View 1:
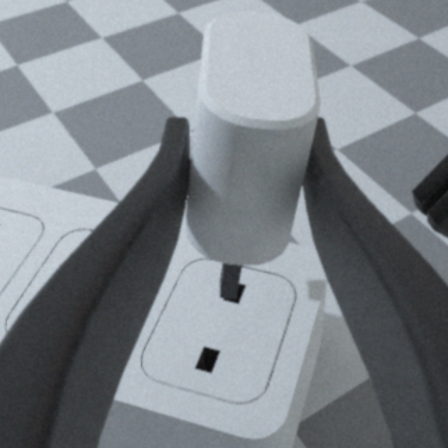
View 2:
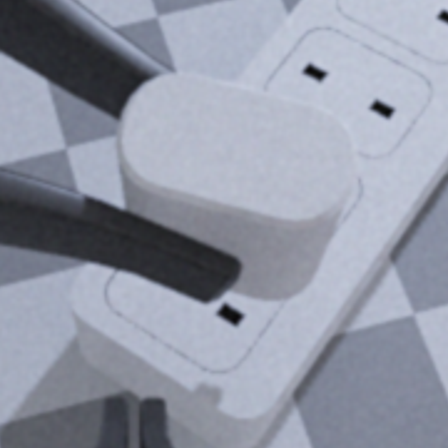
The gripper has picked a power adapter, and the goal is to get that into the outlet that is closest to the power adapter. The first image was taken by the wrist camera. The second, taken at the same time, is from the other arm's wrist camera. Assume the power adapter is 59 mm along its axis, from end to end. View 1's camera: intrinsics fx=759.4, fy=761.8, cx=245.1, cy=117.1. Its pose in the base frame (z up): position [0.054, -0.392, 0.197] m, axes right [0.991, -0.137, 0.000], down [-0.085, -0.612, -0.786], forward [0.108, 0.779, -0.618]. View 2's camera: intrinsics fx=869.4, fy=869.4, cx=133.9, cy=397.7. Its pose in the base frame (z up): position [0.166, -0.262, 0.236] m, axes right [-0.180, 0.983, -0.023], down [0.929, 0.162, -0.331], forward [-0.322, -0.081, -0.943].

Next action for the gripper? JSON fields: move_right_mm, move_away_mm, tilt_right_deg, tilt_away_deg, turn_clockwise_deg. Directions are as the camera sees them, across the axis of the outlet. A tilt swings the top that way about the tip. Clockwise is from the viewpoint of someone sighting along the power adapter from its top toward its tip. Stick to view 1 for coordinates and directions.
{"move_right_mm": -2.2, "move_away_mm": -6.1, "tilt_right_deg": -7, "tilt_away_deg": 0, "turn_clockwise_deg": 17}
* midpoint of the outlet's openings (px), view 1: [221, 324]
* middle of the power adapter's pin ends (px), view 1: [228, 255]
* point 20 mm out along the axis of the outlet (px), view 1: [220, 274]
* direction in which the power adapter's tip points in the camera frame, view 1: [-0.12, 0.79, 0.61]
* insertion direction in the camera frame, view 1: [0.00, 0.79, 0.62]
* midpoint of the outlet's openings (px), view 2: [195, 292]
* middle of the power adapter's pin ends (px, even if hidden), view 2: [221, 269]
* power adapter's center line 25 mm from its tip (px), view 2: [226, 226]
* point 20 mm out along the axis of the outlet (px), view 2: [198, 255]
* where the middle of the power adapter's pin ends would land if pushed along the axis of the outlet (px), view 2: [215, 305]
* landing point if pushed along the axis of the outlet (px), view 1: [229, 305]

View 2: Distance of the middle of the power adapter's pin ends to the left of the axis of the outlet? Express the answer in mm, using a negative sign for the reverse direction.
-5.8

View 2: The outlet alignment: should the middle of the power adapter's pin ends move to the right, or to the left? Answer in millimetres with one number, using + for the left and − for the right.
+5.8
